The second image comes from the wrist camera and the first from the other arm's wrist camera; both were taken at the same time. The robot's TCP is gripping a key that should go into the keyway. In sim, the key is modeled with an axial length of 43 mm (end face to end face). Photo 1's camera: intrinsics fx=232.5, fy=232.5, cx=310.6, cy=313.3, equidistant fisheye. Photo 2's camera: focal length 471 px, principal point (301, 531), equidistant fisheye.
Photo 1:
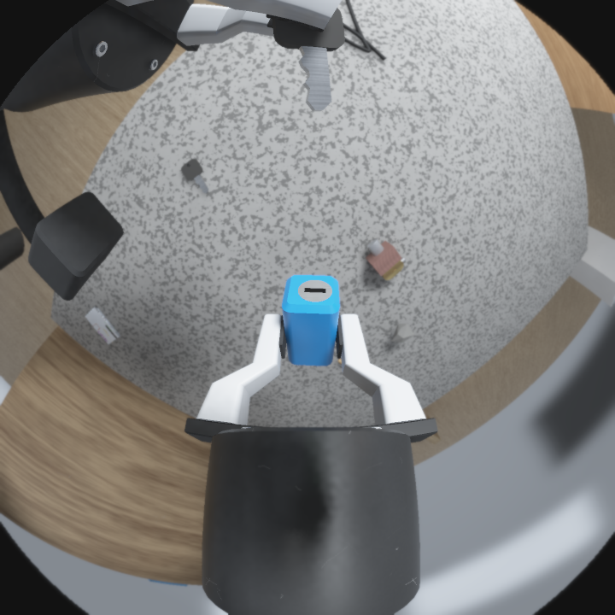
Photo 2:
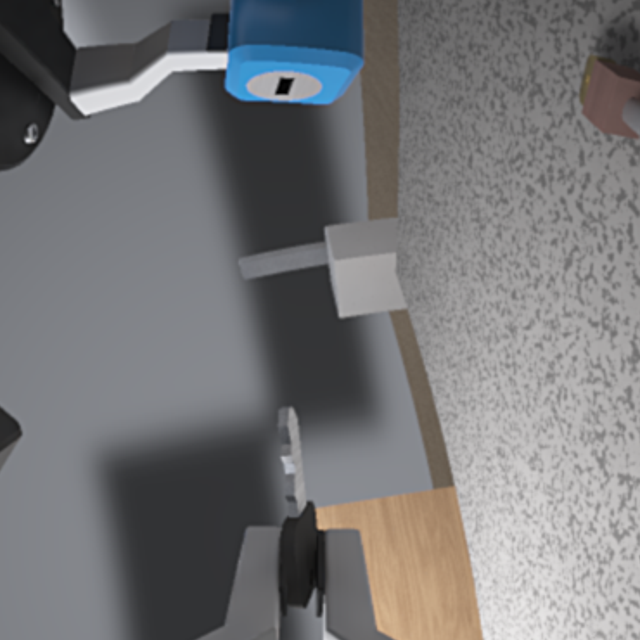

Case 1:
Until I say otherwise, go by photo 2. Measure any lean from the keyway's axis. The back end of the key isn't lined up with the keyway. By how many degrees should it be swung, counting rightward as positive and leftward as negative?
-7°
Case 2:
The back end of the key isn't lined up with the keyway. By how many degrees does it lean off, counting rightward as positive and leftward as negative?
+7°
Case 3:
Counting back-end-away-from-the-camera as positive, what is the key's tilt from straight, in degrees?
-4 degrees
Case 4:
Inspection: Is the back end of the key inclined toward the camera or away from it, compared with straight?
The back end is inclined 4° toward the camera.
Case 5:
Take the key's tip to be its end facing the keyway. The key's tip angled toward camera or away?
away
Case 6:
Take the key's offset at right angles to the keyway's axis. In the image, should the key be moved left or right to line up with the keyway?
Left
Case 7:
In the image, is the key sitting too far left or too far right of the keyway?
Right
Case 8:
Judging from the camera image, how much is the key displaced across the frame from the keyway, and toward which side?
1.3 mm toward the right
